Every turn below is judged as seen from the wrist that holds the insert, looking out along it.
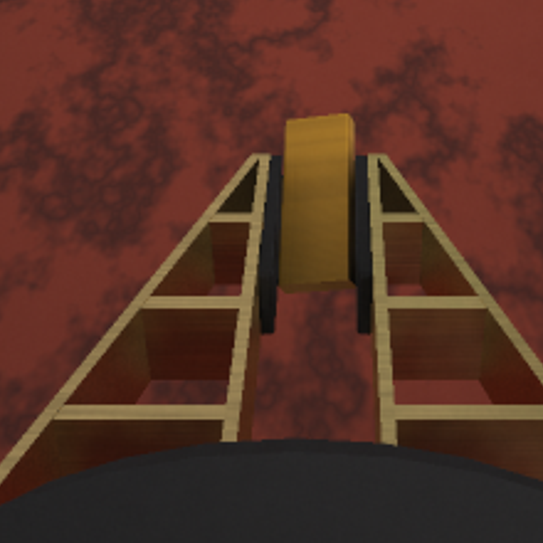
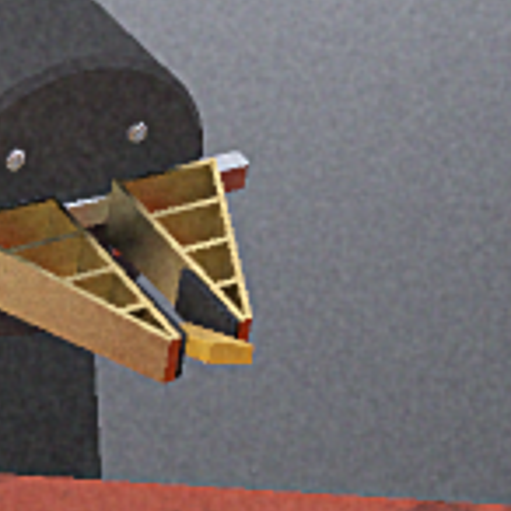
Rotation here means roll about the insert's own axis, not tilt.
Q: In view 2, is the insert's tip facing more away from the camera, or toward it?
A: Toward
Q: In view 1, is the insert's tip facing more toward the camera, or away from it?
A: Away
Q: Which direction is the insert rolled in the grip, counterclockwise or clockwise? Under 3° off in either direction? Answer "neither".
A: Counterclockwise
